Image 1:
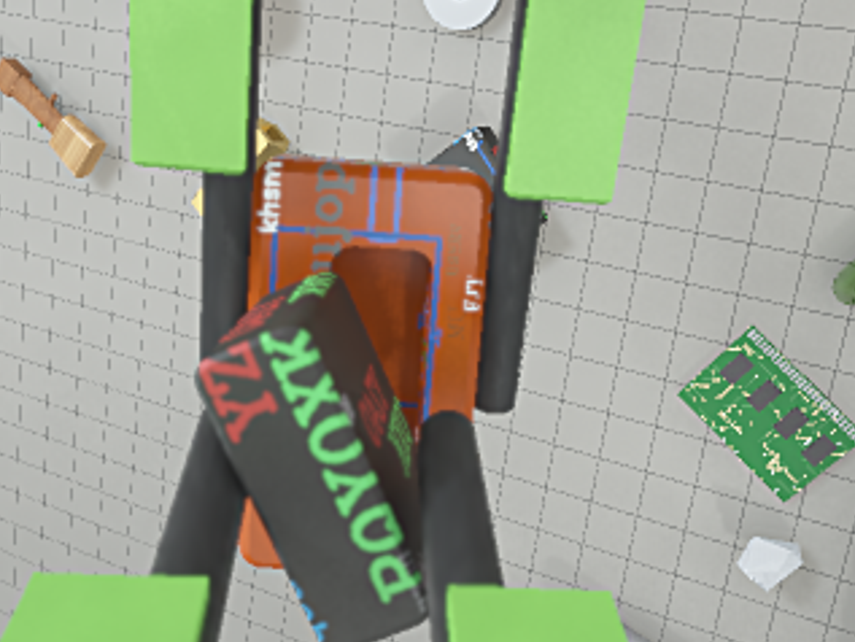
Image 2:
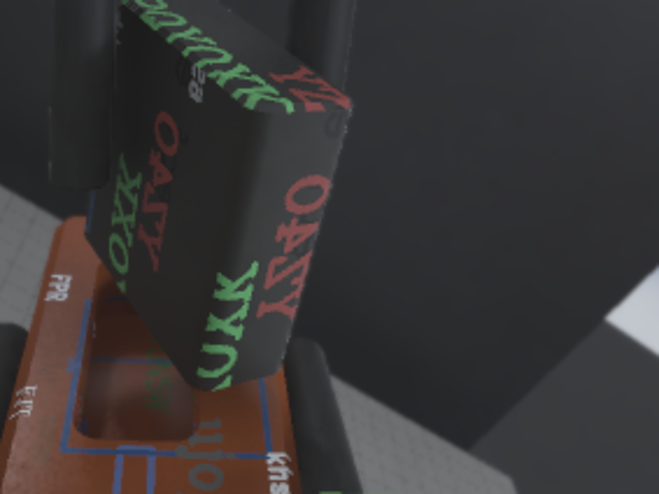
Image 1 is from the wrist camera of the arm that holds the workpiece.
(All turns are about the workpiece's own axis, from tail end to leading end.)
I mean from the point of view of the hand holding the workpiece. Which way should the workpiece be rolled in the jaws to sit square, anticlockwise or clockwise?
Clockwise
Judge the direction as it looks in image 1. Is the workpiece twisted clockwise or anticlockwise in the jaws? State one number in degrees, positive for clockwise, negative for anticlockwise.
-27
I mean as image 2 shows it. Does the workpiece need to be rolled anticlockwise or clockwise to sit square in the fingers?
Clockwise
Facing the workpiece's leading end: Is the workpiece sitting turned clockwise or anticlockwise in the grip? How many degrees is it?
Clockwise, 27°
